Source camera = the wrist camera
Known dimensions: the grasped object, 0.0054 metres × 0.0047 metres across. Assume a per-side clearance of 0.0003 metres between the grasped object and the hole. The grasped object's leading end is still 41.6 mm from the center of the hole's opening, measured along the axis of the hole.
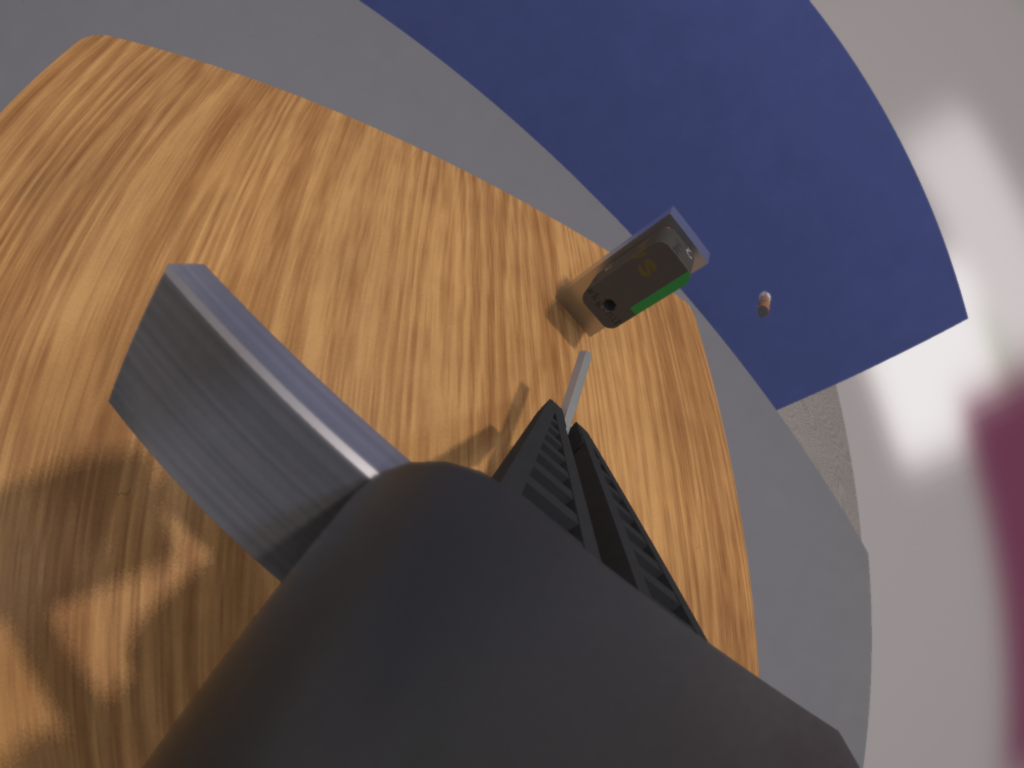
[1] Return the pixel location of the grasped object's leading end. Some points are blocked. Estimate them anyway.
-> [585, 354]
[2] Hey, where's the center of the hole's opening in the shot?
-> [609, 305]
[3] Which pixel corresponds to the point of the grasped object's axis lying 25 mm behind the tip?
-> [568, 408]
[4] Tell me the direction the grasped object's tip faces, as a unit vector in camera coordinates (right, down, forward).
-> [0.32, -0.73, 0.61]
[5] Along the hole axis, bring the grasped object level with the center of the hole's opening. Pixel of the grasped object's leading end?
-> [614, 301]
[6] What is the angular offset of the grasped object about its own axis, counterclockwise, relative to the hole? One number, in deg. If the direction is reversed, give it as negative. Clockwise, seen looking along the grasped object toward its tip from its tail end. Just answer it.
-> 7
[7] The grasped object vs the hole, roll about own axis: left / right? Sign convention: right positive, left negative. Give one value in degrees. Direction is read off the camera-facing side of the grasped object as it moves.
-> -7
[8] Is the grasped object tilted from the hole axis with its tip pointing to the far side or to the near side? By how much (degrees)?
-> Near side, 7 deg
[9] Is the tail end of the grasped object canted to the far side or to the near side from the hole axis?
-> Far side
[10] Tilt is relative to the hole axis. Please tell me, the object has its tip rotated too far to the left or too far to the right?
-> Too far to the left.
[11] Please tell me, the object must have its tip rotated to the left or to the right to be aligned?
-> To the right.
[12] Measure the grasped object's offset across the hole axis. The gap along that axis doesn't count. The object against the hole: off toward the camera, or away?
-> toward the camera
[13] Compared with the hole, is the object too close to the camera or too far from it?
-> Too close
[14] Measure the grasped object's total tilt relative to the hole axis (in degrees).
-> 11 deg
